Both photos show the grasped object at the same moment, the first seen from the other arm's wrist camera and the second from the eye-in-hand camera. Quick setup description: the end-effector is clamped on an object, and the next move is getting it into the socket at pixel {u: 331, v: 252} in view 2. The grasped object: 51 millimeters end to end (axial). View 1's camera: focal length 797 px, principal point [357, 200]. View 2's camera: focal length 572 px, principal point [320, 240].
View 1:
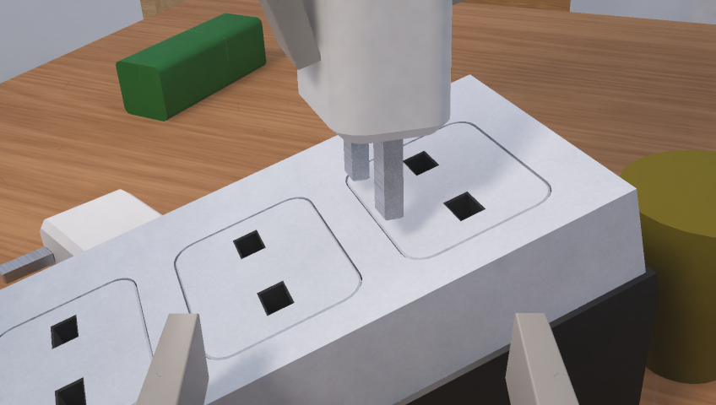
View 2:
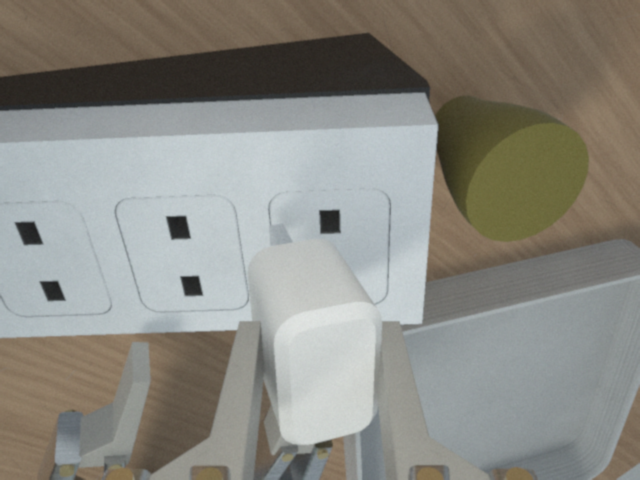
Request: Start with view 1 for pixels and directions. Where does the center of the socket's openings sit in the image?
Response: [441, 183]
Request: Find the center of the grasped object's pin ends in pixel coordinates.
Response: [372, 194]
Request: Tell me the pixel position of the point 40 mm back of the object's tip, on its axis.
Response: [367, 6]
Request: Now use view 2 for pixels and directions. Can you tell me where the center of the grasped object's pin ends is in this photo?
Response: [277, 266]
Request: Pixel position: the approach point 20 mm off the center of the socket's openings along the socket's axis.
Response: [332, 296]
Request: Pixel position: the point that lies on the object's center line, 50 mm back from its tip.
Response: [331, 380]
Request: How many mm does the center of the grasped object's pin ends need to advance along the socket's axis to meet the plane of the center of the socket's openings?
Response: 5 mm
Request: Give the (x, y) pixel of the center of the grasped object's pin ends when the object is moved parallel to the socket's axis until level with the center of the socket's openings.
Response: [279, 255]
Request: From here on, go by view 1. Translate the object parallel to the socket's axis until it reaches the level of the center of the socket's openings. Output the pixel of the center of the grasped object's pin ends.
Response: [378, 214]
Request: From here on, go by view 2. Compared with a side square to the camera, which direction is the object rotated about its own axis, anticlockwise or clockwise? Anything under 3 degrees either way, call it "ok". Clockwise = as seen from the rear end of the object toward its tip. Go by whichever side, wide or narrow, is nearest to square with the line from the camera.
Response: clockwise
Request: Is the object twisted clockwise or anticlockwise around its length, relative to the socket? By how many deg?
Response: clockwise, 3 degrees
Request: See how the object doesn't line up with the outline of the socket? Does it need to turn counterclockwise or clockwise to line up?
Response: counterclockwise
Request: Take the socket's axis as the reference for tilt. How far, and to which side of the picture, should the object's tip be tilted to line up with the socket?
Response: 17° to the right
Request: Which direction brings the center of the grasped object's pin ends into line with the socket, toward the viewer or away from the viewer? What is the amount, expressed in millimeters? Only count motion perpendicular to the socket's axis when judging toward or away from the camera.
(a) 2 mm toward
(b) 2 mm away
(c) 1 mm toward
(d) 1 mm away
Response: a
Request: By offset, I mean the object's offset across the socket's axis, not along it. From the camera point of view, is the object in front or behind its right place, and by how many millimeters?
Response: Behind, 2 mm
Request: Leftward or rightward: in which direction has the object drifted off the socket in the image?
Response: Leftward
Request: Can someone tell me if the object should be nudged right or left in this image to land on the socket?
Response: It should be nudged right.
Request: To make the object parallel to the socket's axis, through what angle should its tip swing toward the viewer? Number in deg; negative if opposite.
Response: 7
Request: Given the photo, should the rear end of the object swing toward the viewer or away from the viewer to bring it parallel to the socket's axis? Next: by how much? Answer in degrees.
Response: away, 7 degrees
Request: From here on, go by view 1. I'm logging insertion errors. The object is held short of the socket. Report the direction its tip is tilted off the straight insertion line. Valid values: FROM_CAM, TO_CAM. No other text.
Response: TO_CAM
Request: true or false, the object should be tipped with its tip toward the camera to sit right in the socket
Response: false
